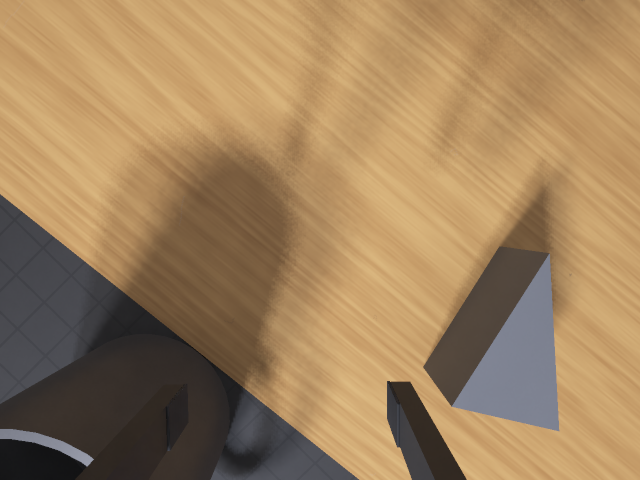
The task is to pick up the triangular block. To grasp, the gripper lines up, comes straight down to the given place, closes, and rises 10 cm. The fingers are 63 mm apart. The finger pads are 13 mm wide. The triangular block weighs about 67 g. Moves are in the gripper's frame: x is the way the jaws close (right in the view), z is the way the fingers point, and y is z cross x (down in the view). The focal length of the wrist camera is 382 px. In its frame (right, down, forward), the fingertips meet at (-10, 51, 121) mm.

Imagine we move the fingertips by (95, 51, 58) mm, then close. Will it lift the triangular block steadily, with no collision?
No.

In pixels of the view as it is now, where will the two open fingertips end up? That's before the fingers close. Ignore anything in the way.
(431, 445) and (562, 443)

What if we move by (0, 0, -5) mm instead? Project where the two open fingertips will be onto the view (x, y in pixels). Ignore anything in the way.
(182, 411) and (390, 408)

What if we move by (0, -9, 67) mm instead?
(233, 320) and (362, 319)

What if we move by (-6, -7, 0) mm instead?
(169, 382) and (369, 379)

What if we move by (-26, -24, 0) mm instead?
(101, 329) and (302, 327)

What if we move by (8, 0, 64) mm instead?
(248, 339) and (379, 338)

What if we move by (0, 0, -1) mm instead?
(187, 403) and (387, 401)
